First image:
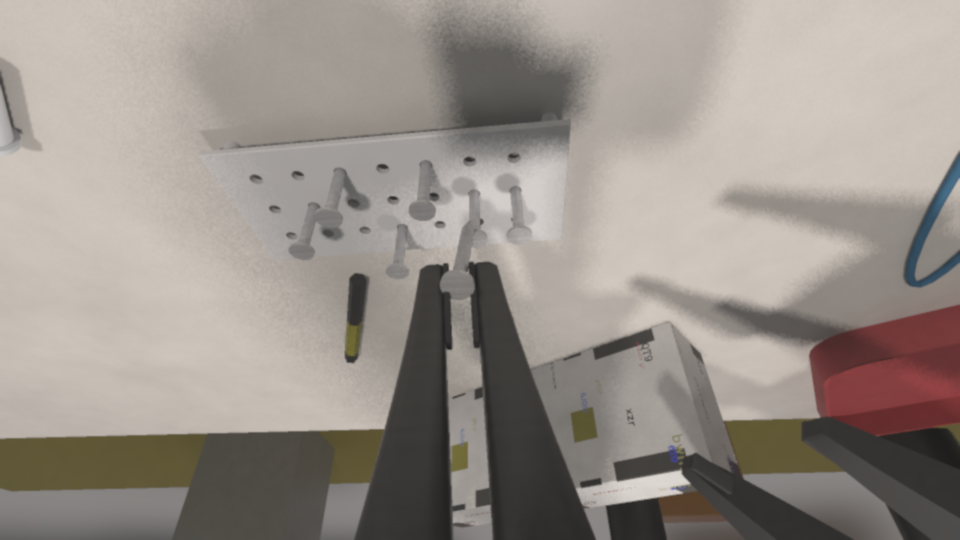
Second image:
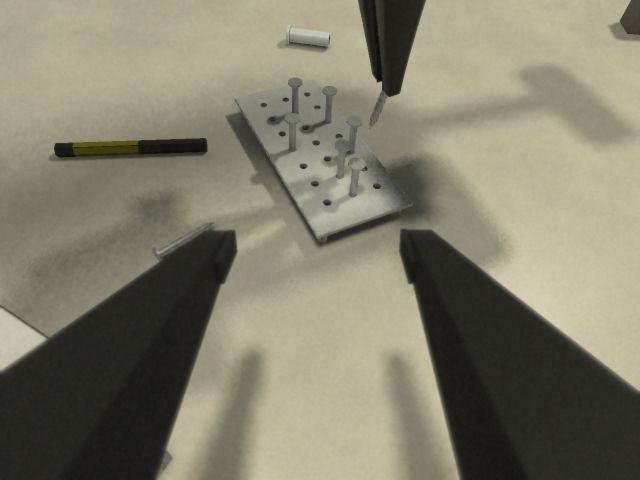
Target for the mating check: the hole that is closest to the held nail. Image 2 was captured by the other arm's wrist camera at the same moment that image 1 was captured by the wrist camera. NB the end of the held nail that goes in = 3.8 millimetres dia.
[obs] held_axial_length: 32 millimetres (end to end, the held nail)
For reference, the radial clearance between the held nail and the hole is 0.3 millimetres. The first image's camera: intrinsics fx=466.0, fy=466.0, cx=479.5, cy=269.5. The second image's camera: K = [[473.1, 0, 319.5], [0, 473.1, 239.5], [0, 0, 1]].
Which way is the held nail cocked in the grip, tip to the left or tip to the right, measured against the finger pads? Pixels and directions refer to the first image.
Right
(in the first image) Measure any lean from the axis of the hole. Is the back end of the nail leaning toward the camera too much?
Yes
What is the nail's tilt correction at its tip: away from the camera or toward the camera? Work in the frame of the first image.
The tip needs 18° toward the camera.
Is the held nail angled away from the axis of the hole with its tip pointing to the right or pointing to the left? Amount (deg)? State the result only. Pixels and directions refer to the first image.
5 deg right
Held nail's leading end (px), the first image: [469, 221]
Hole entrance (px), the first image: [469, 161]
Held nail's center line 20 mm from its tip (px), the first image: [462, 257]
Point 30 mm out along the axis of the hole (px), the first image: [469, 229]
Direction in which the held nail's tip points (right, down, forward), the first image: [0.07, -0.57, 0.82]
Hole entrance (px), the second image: [363, 168]
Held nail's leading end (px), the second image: [369, 129]
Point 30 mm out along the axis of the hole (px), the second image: [370, 123]
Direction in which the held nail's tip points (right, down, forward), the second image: [-0.30, 0.73, 0.62]
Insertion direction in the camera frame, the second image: [-0.04, 0.62, 0.79]
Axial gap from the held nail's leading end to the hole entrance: 0.0268 m
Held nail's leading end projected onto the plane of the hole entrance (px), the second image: [363, 168]
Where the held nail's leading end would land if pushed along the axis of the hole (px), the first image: [469, 161]
